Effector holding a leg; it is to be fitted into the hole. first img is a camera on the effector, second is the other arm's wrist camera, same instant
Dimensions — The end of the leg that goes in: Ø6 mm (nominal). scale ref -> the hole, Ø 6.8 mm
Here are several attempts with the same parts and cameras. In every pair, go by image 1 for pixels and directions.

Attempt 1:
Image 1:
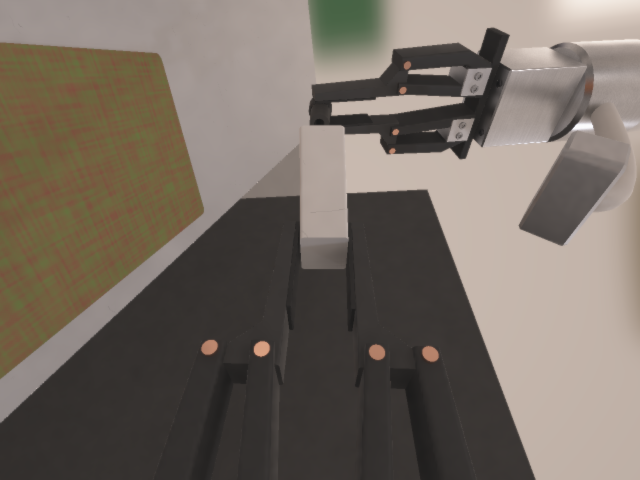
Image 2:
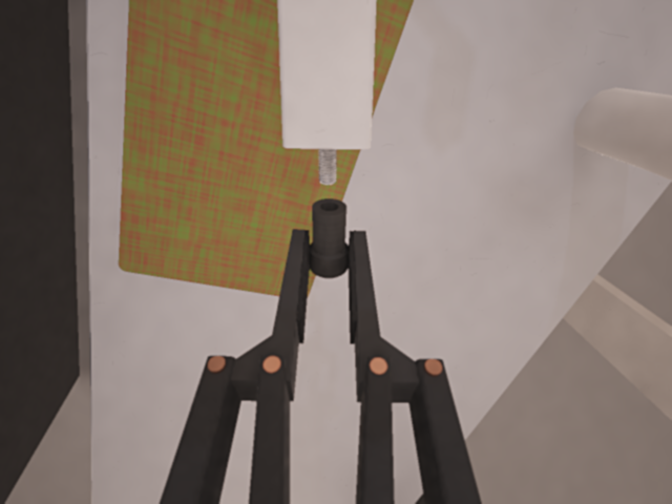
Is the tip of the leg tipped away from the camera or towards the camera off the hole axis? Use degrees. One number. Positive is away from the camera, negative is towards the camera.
0
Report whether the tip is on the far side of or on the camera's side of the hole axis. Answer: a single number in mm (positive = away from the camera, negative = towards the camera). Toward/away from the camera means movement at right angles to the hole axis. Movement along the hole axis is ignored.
0.6
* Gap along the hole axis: 10.9 mm

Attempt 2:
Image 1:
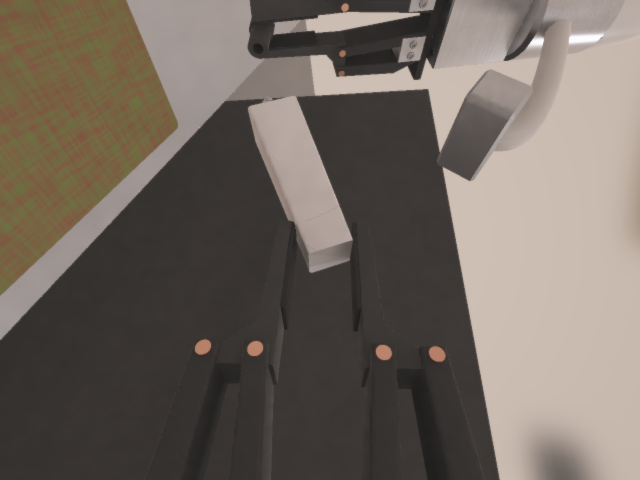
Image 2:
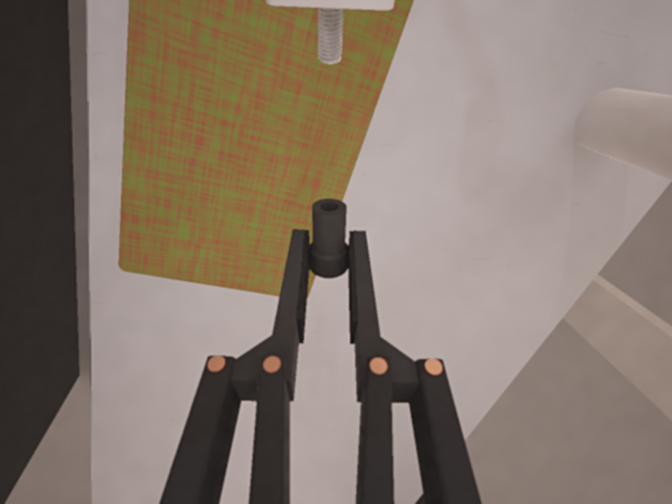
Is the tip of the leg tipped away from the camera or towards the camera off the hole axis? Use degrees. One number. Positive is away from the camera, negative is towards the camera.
8
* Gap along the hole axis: 48.9 mm

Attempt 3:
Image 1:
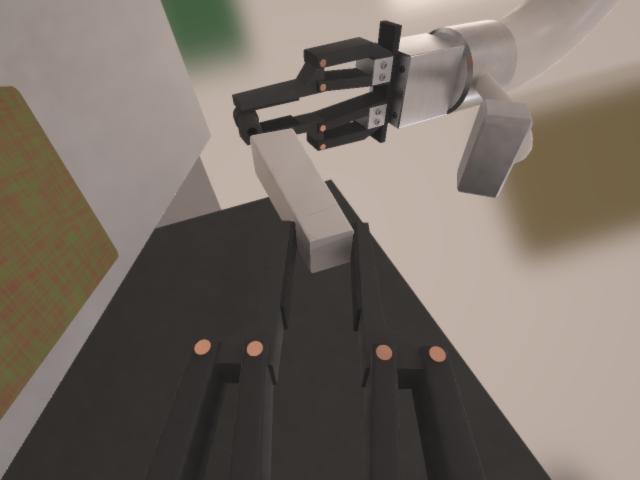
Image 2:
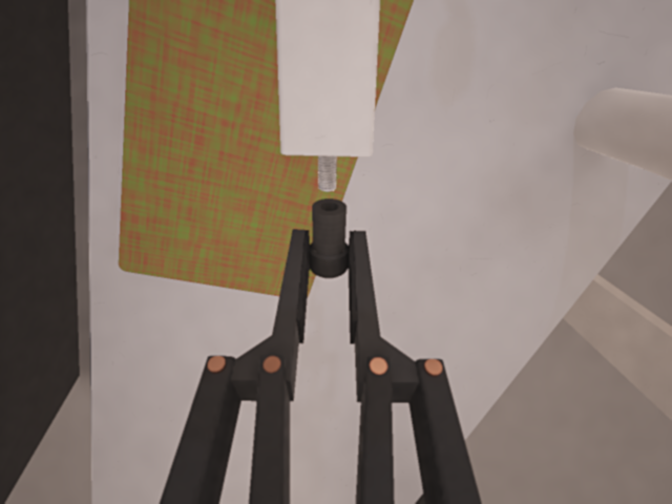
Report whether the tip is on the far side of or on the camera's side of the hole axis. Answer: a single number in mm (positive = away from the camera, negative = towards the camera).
2.5
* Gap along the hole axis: 10.8 mm

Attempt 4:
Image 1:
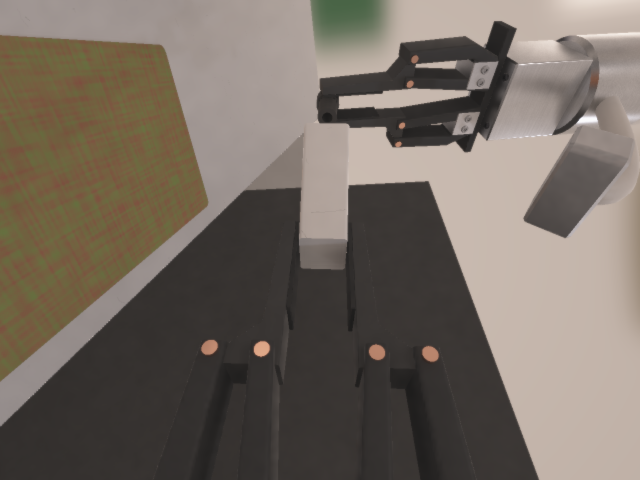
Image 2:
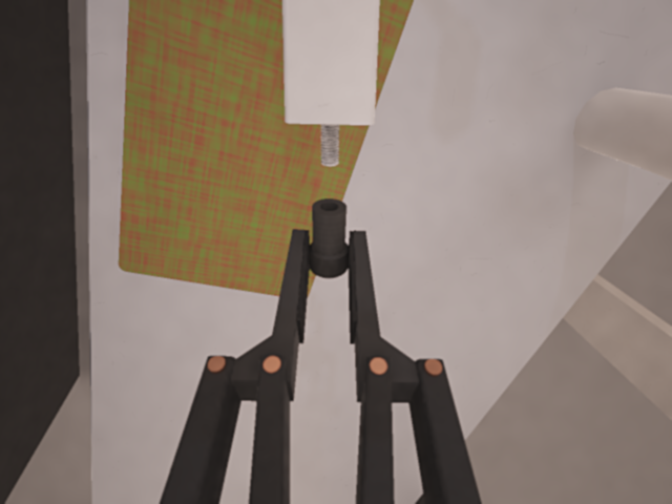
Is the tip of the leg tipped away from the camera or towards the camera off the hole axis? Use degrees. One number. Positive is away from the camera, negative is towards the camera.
0
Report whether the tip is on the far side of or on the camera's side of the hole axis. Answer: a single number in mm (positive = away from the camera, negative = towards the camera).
0.0
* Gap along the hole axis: 16.5 mm

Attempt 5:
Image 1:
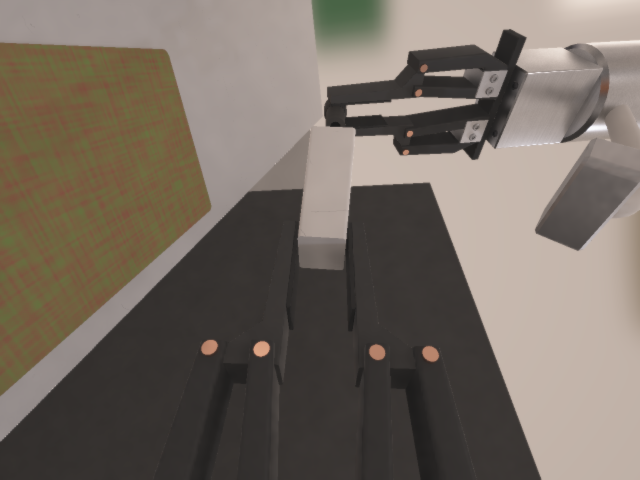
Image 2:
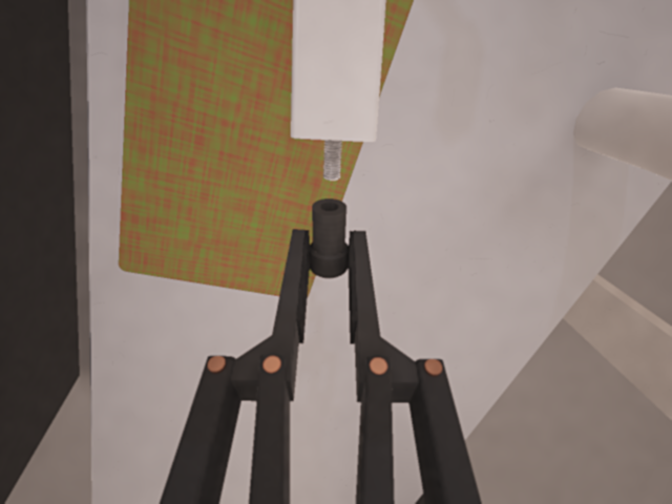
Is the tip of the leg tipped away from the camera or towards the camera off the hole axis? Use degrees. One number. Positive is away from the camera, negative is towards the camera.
2
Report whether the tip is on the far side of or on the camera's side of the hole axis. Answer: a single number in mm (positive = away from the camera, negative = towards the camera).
-0.7
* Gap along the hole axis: 11.0 mm
